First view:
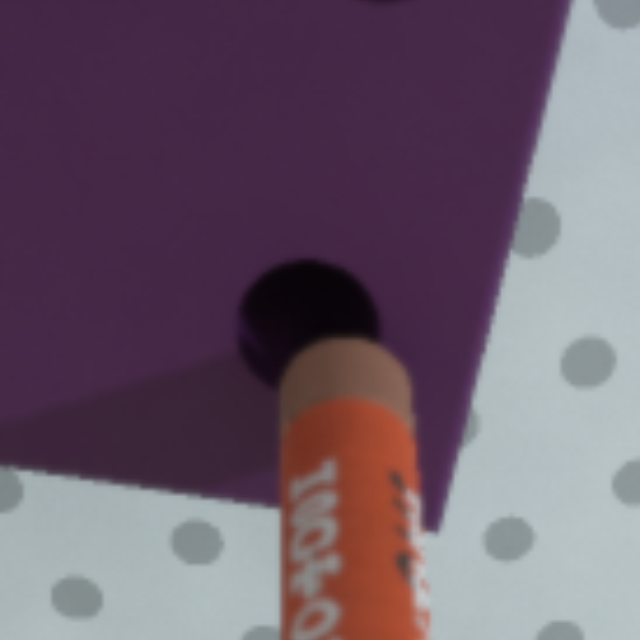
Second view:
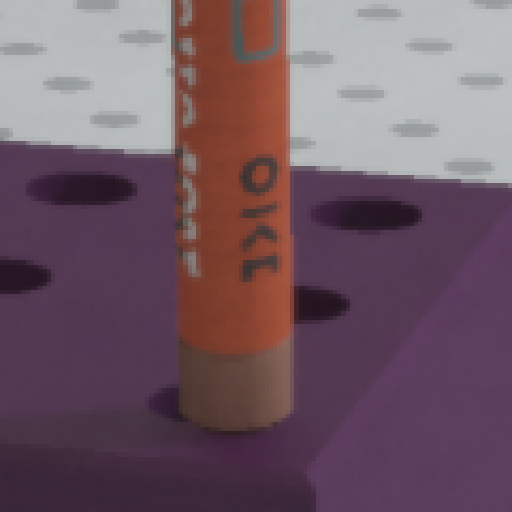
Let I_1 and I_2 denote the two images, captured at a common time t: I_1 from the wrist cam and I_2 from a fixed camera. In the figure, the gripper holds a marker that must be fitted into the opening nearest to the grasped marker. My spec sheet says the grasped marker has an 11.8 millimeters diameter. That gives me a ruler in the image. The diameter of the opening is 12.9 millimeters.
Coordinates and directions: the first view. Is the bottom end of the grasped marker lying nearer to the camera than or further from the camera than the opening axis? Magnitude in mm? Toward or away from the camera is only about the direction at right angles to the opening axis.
5.3 mm further

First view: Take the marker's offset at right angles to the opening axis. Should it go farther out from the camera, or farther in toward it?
Farther in toward the camera, 5.3 mm.

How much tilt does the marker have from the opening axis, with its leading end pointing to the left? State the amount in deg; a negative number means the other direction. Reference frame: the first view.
-1

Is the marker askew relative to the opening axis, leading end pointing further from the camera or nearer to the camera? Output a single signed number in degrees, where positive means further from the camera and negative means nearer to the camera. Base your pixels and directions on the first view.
-8

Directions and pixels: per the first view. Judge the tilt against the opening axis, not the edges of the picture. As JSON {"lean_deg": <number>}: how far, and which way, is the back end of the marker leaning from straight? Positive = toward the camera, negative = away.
{"lean_deg": -8}

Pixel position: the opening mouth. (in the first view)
(308, 331)

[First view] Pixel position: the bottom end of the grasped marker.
(345, 389)

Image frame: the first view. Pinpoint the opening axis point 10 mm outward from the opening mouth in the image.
(310, 384)

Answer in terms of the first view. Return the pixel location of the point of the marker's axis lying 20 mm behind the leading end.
(351, 532)

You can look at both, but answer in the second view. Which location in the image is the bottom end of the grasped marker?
(236, 413)

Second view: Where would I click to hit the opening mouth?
(209, 402)

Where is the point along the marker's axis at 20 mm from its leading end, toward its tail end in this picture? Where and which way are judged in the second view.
(233, 237)

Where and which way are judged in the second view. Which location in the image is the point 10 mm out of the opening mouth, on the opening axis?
(209, 311)

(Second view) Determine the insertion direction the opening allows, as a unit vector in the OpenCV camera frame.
[-0.02, 0.96, 0.29]

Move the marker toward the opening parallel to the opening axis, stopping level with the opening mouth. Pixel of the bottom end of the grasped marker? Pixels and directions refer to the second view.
(236, 420)

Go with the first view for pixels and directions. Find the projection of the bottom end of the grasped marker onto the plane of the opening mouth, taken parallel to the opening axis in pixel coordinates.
(344, 385)
